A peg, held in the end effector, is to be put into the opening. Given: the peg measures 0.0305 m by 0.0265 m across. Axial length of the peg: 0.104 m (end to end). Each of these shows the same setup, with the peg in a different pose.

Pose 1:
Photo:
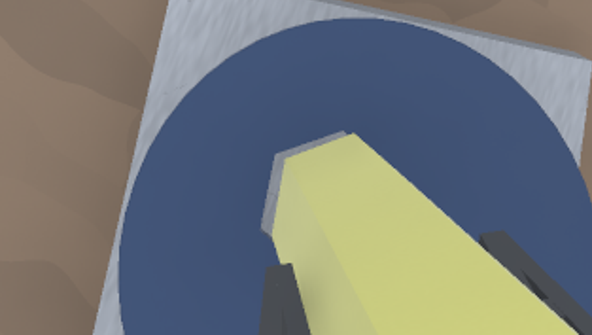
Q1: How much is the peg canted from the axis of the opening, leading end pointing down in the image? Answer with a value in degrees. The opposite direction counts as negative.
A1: -2

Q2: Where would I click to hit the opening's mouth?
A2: (329, 205)

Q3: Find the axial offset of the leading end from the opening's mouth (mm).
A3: 11.0 mm

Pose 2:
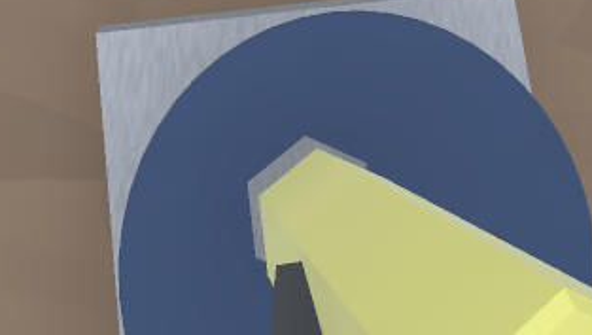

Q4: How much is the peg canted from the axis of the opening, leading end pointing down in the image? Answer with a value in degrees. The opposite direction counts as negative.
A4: 0

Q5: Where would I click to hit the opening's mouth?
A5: (314, 212)

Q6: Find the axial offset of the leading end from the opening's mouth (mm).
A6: 10.9 mm

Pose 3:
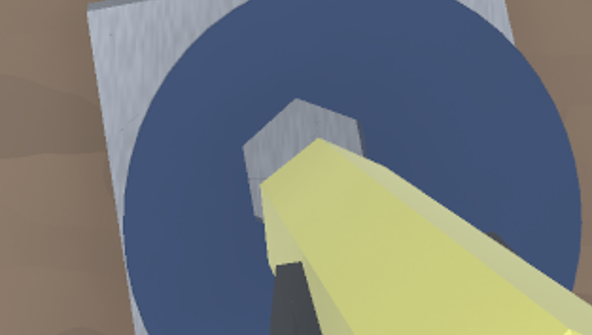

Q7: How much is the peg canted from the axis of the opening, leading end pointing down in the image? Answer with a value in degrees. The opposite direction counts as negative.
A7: 0

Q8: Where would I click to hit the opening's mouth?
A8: (309, 170)

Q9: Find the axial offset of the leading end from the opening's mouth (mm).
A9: 16.2 mm

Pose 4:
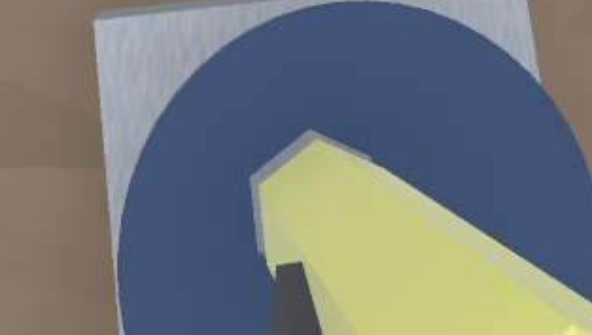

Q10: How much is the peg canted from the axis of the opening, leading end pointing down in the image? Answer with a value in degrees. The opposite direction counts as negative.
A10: 0

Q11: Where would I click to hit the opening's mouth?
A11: (318, 207)

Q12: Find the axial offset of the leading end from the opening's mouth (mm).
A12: 6.0 mm

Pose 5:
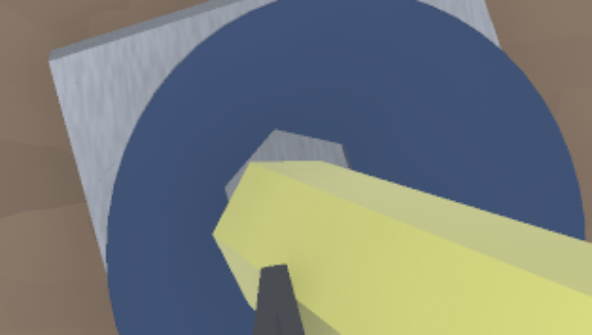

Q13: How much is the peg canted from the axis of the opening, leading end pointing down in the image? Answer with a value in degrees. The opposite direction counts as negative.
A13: +3

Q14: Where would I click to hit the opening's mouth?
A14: (296, 202)

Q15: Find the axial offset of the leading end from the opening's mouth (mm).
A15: 9.9 mm

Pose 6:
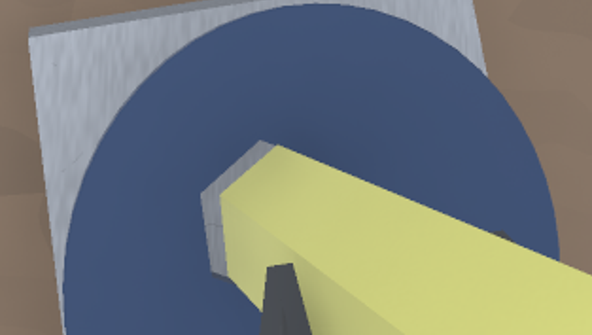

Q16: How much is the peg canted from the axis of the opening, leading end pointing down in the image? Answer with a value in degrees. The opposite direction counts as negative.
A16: +1

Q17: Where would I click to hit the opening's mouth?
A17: (272, 220)

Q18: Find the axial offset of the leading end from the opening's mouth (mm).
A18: 1.8 mm
